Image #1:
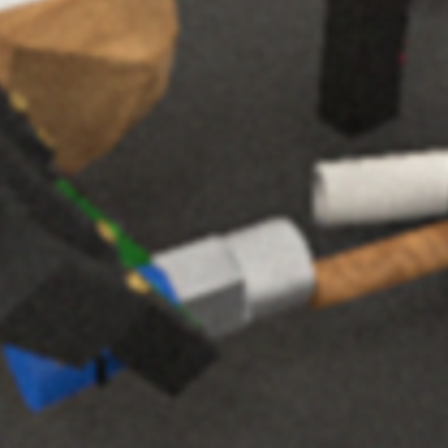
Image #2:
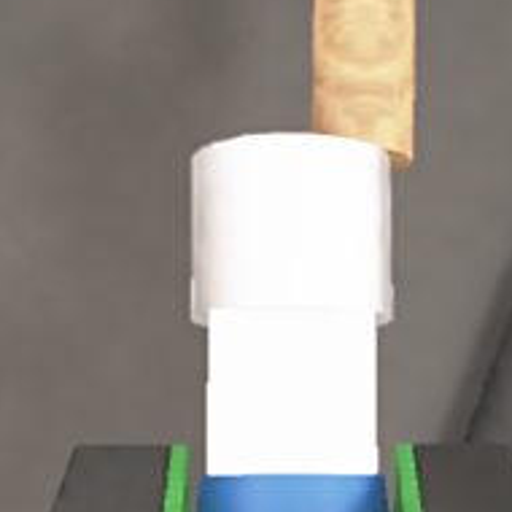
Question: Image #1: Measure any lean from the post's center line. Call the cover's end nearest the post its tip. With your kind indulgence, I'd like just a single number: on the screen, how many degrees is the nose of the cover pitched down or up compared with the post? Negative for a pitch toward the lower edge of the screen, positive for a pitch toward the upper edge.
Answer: +2.3°
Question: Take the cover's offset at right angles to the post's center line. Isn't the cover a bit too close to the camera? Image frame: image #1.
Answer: No
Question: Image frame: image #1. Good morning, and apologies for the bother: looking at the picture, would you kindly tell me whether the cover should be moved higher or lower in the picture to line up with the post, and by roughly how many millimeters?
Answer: Lower, by 7.0 mm
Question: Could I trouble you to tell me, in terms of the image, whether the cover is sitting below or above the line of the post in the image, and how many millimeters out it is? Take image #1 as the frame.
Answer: Above, 7.0 mm
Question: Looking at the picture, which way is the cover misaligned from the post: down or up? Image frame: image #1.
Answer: Up
